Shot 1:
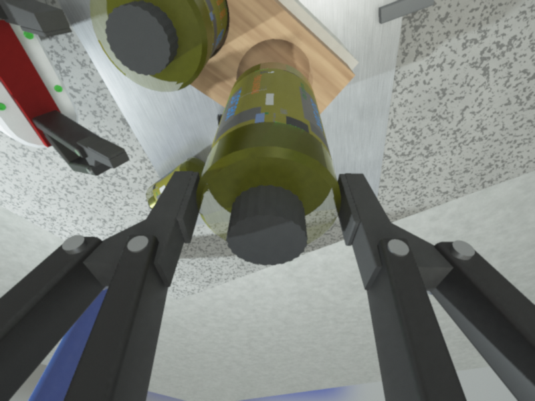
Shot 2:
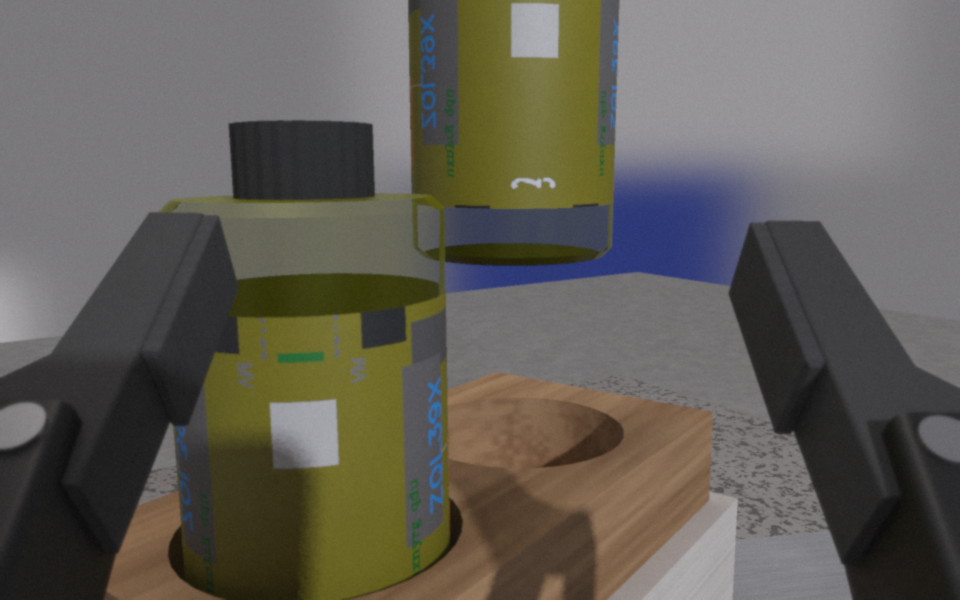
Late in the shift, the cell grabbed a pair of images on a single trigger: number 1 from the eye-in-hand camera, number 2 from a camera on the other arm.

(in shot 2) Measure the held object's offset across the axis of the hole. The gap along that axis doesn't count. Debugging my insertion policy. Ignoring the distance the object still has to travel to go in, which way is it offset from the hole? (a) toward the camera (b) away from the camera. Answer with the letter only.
a
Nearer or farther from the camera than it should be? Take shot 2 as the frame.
nearer
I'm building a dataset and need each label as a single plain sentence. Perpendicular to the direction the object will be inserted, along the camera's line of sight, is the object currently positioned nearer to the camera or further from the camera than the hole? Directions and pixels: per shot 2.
It is positioned nearer to the camera.
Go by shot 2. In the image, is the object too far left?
Yes
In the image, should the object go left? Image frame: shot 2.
No
